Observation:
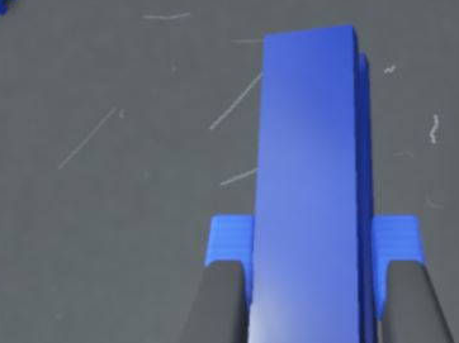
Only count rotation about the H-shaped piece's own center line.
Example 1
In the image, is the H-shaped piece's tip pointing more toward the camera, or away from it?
away
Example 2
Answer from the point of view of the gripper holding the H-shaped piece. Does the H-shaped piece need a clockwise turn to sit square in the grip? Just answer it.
yes
